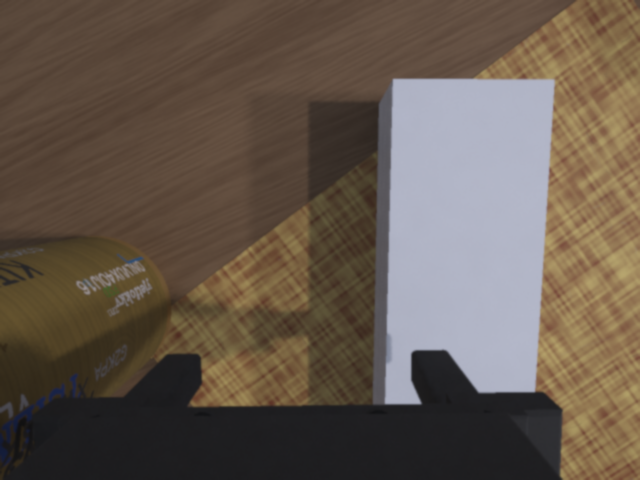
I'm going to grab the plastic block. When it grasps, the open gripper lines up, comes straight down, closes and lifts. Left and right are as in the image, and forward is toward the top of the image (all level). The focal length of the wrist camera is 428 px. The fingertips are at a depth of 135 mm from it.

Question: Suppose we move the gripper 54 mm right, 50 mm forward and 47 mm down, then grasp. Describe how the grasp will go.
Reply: It's held firmly, and lifts cleanly.

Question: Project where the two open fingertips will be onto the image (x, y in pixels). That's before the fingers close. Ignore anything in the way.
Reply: [361, 206] and [524, 203]

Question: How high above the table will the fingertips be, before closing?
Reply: 13 mm

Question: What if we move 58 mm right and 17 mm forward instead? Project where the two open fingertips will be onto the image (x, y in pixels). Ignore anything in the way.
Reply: [385, 319] and [601, 316]
